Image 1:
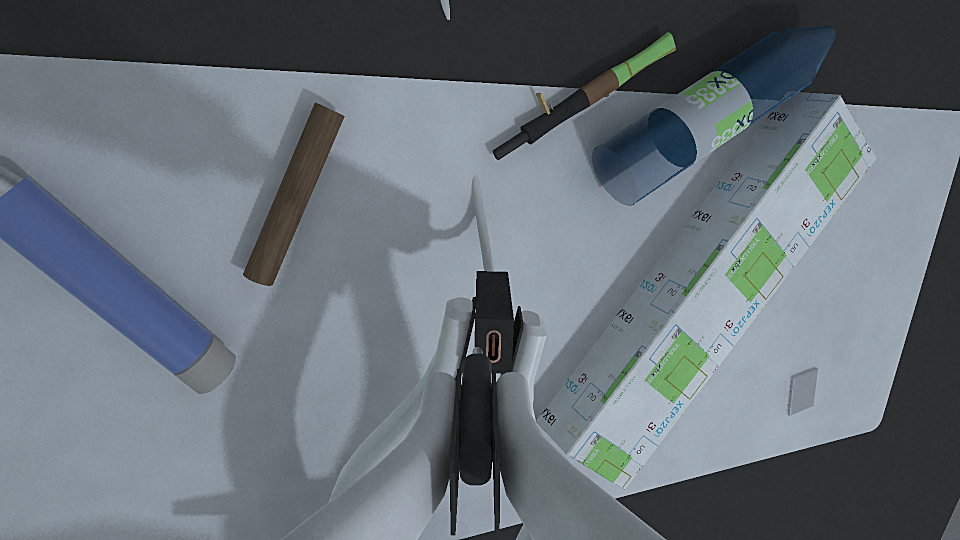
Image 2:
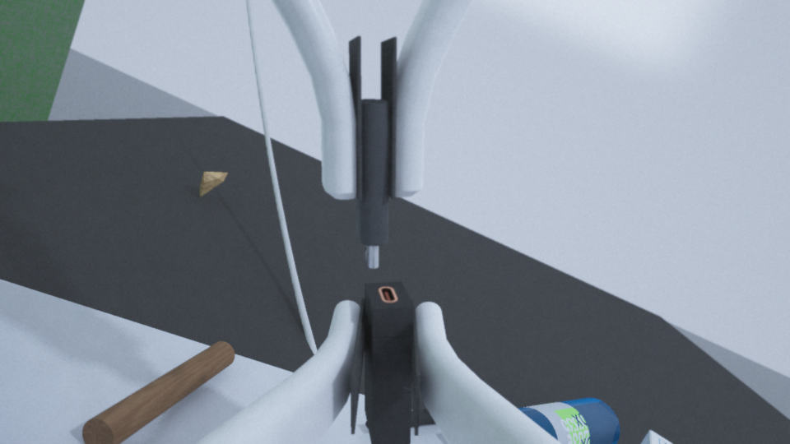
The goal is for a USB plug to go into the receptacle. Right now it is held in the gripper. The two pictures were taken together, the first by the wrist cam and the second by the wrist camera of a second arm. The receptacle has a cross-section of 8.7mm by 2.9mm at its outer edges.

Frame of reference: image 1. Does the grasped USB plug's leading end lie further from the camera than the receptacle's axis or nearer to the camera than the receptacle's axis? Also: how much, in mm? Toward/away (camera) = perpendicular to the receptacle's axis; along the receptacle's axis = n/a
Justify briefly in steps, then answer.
Image 1: tip at (477,360), receptacle at (493,346)
Image 2: tip at (371,262), receptacle at (387,294)
Let g be the gap along the axis, d the offset away from image 1's camera, and s the offset to the right in image 1
s ≈ -4.4 mm
In image 1 it looks 3.4 mm out along the axis: 0.42 g + 0.9 d + 0.03 s = 3.4
In image 2 it looks 8.2 mm out along the axis: 0.91 g - 0.41 d + 0.09 s = 8.2
Solving: g = 9.3 mm, d = -0.4 mm
Answer: 0.4 mm nearer

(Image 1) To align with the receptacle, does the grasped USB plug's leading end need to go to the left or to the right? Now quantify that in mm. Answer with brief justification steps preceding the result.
Tip at (477,360), receptacle at (493,346)
Gap along the axis ≈ 9.3 mm
Pushed straight in, it lands at (477,345)
Its miss has a component of 15.7 px to the left
Scale that way ≈ 3.59 px/mm
Offset = 15.7 / 3.59 = 4.4 mm
Answer: 4.4 mm right

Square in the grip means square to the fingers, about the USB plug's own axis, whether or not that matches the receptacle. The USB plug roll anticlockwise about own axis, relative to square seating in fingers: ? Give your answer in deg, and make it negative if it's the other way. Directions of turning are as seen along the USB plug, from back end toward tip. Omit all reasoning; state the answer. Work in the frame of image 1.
0

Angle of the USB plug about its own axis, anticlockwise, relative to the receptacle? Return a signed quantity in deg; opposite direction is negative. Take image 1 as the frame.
2

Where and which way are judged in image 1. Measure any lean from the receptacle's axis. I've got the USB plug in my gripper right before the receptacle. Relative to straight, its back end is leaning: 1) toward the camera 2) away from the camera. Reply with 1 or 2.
2

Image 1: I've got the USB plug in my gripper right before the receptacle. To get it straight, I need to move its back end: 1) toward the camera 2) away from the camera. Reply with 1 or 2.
1
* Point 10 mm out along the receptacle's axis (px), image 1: (494,362)
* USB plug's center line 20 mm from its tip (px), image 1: (476,402)
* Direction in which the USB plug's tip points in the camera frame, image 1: [0.01, -0.35, 0.94]
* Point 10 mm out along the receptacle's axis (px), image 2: (388,259)
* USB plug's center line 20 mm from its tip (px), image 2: (372,189)
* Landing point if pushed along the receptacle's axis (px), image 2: (371,295)
